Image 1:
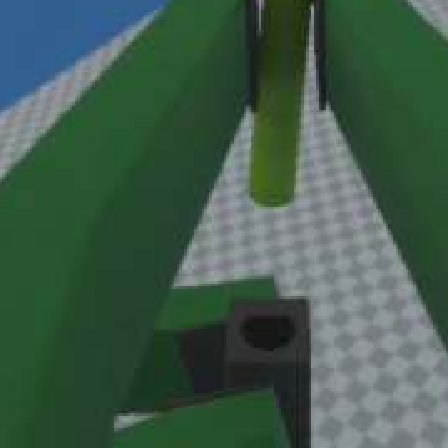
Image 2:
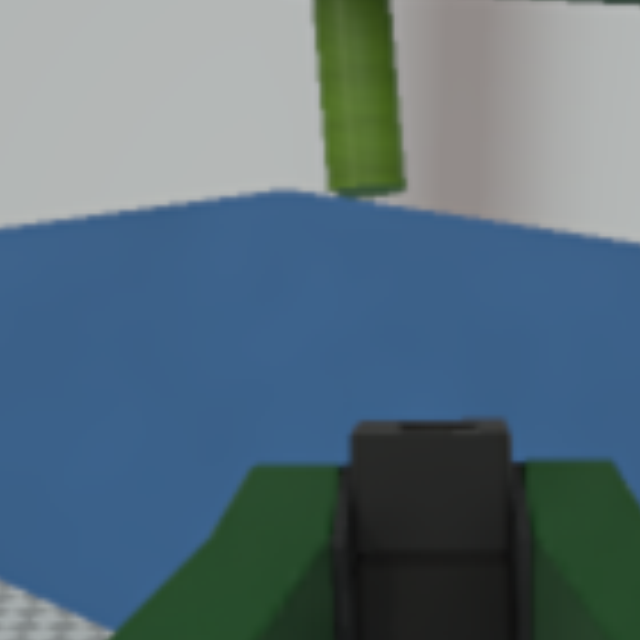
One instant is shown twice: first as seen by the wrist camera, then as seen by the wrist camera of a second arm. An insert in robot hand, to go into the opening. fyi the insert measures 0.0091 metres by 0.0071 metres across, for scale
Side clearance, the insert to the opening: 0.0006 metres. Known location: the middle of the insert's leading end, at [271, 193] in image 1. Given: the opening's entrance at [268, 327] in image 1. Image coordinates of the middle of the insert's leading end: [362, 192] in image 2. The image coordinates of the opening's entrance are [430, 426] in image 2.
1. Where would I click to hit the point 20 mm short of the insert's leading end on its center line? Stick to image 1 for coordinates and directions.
[279, 95]
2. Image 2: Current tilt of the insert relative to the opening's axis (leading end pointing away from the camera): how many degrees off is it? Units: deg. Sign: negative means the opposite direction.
-5
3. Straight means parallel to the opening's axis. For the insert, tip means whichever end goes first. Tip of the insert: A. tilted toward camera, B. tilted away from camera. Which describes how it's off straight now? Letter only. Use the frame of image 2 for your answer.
A
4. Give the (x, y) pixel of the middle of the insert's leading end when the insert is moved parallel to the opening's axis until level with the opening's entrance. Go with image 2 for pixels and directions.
[367, 427]
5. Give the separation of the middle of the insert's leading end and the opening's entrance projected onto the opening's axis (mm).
24.3
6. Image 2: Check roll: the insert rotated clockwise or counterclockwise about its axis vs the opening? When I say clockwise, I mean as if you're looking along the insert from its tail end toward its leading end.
Clockwise
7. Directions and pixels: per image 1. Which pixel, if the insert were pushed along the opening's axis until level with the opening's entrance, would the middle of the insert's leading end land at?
[272, 302]
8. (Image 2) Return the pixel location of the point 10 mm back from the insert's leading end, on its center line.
[355, 96]
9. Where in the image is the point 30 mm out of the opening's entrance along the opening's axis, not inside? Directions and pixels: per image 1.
[267, 187]
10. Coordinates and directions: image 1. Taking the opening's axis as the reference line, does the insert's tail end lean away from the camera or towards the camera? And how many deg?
4° away
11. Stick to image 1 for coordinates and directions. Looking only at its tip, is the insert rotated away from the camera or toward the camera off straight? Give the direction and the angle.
Toward the camera, 4°
